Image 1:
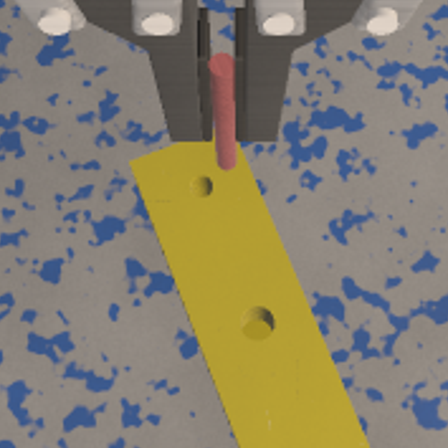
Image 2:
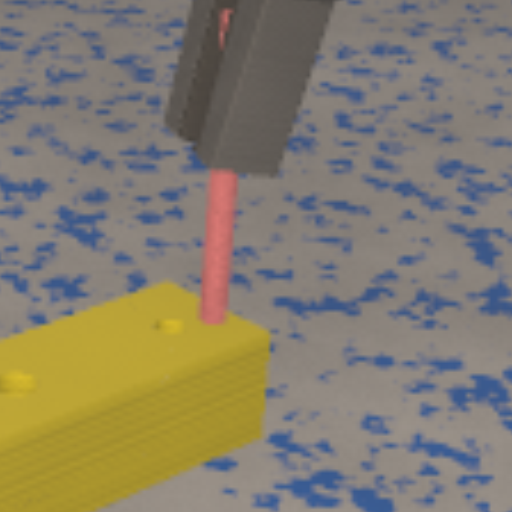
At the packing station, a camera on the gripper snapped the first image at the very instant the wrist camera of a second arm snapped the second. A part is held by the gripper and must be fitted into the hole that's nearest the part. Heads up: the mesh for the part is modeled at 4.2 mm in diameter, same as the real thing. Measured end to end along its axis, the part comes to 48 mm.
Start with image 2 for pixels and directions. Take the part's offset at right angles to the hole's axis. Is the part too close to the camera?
Yes.
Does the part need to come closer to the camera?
No.
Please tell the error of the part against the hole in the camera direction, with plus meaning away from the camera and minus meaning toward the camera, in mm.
-3.0 mm
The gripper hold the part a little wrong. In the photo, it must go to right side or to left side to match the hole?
Left side
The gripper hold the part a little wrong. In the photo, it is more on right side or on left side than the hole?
Right side
